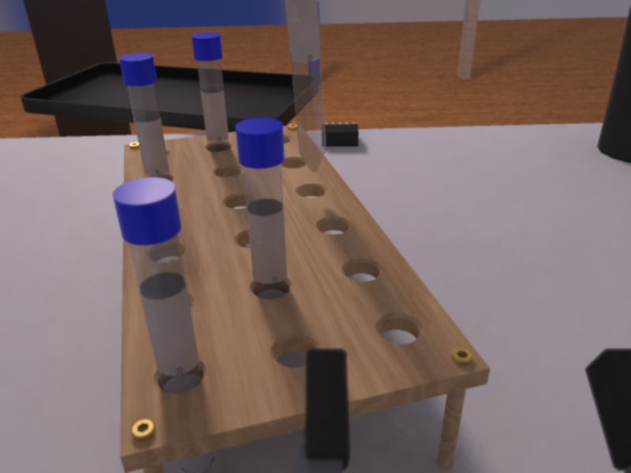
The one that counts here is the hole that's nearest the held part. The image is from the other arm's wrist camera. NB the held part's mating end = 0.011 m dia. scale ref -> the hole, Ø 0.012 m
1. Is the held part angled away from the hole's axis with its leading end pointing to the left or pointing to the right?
right
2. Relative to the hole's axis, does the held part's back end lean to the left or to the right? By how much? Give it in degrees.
left, 3 degrees
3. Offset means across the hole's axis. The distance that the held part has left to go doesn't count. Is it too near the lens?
Yes
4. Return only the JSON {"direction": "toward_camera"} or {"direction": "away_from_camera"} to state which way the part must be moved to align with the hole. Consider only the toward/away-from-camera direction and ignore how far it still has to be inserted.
{"direction": "away_from_camera"}
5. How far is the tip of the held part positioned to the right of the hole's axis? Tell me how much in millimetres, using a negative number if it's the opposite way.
1.4
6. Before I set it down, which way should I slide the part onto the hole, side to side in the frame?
Left
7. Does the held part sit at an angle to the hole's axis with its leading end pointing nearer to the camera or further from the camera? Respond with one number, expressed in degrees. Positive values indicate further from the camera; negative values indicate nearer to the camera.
8
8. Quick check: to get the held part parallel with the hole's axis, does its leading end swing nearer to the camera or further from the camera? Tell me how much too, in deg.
nearer, 8 degrees
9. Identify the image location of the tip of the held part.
(314, 170)
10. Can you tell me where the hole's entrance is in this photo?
(311, 190)
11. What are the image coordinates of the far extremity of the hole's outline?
(311, 184)
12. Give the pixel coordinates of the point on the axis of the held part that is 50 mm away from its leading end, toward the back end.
(305, 54)
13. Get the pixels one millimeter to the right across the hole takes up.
2.3
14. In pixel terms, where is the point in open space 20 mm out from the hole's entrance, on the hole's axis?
(310, 147)
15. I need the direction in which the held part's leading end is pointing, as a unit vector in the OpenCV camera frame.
[0.06, 0.77, 0.63]
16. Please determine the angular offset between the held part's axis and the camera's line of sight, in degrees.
57 degrees
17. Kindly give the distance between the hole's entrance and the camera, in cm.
24.5 cm
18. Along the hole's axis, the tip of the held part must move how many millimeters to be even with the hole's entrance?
10.8 mm
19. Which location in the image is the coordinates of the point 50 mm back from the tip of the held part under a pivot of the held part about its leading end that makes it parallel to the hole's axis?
(311, 48)
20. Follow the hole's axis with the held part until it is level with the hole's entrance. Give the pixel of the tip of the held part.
(314, 193)
